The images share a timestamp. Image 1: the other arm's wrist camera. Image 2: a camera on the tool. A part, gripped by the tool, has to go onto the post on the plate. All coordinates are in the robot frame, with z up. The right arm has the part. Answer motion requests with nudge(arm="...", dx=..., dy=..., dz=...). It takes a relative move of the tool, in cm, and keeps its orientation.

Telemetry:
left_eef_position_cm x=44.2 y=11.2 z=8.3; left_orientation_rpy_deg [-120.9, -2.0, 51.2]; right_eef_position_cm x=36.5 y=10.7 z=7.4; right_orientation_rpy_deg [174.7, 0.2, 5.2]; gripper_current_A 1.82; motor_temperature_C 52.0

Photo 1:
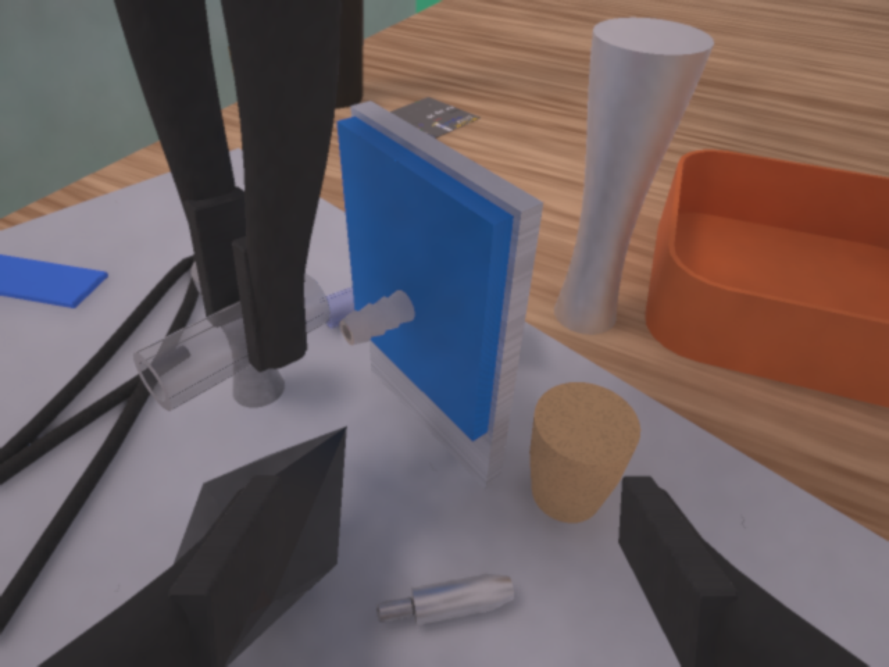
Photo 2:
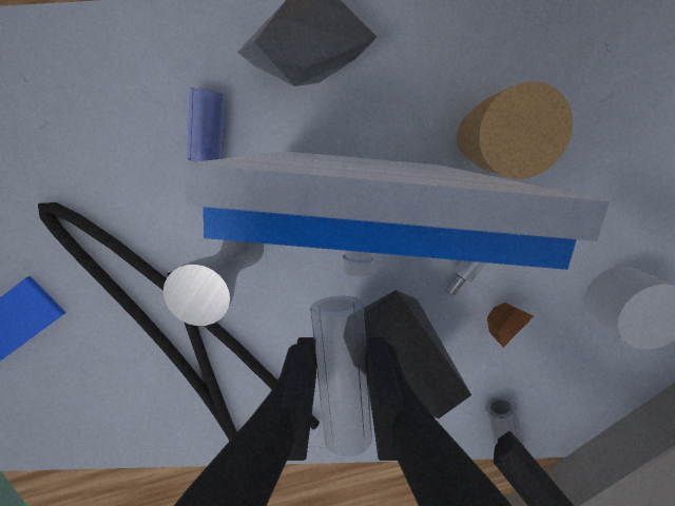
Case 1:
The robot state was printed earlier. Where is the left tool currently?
x=44.2 y=11.2 z=8.3
